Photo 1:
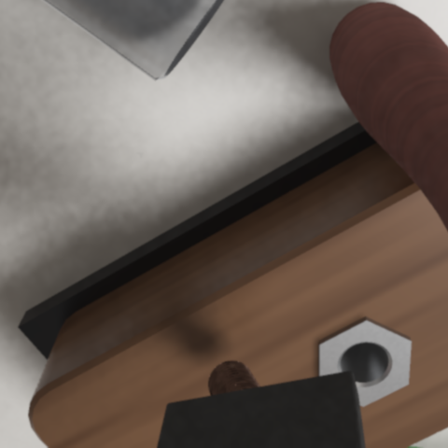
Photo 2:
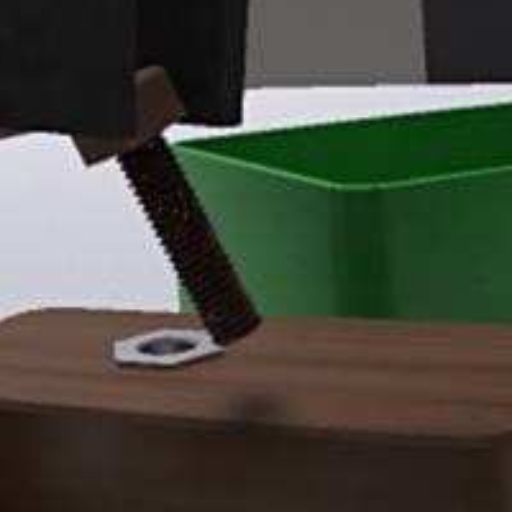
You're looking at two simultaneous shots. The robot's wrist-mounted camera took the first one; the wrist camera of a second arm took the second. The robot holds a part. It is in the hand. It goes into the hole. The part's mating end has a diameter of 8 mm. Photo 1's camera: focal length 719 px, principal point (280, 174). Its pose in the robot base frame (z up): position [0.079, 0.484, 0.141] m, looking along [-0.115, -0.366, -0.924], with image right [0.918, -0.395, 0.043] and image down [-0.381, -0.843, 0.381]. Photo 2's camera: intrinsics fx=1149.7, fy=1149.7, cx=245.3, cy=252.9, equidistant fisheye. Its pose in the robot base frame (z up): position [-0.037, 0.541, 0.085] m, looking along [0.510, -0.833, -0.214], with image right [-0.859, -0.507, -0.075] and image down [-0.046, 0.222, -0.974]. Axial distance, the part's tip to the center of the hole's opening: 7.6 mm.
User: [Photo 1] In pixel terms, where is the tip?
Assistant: (230, 382)
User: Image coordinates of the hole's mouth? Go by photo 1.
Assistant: (364, 364)
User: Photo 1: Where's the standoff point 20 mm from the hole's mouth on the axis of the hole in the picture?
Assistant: (384, 443)
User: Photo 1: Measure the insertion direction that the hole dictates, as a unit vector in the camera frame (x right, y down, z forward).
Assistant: [-0.04, -0.38, 0.92]
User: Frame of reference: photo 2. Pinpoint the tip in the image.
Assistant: (238, 332)
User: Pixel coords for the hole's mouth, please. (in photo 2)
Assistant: (167, 345)
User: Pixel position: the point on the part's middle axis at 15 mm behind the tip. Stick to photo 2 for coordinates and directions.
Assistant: (188, 238)
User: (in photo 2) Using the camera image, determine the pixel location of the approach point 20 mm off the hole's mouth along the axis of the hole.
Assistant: (155, 222)
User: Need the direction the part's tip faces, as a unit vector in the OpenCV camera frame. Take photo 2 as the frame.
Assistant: [0.45, 0.86, 0.24]
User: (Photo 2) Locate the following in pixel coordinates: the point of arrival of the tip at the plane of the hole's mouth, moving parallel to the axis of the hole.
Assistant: (242, 384)
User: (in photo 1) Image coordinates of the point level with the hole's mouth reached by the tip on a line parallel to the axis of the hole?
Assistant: (231, 354)
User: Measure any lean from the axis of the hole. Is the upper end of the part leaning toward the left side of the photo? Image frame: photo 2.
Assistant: Yes
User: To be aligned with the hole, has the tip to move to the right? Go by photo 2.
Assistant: No
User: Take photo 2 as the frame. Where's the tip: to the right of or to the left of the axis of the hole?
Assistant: Right
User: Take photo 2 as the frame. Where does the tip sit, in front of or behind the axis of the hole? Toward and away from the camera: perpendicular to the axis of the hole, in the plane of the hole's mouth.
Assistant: In front
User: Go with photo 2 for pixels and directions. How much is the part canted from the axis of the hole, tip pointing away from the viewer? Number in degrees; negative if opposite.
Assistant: 1
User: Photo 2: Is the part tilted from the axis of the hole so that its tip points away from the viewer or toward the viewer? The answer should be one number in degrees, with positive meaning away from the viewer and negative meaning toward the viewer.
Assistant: 1
